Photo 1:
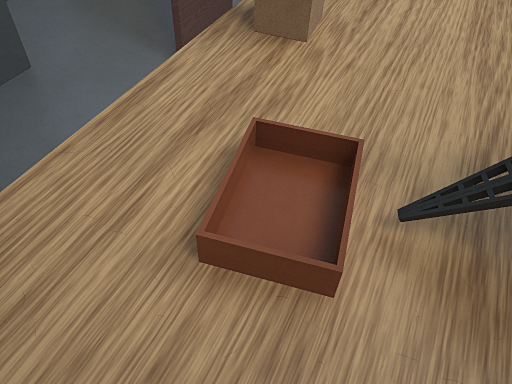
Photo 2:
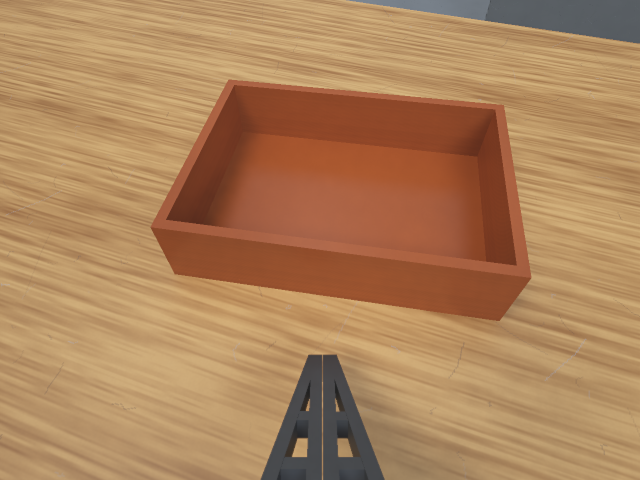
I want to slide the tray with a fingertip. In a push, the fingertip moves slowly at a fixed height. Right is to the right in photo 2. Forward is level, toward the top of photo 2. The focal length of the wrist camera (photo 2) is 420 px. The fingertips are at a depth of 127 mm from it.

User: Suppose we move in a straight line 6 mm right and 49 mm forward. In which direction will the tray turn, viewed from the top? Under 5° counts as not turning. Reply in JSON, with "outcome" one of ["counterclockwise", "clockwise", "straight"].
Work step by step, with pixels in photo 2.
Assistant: The push goes from [322, 360] to [338, 233].
In photo 2, it goes mostly up.
The center of mass is at [346, 193]. Projected to the push's height, it's at [347, 179].
The push's line passes through the center of mass.
Pushing up, through the center of mass, slides it with almost no turn.
Answer: {"outcome": "straight"}
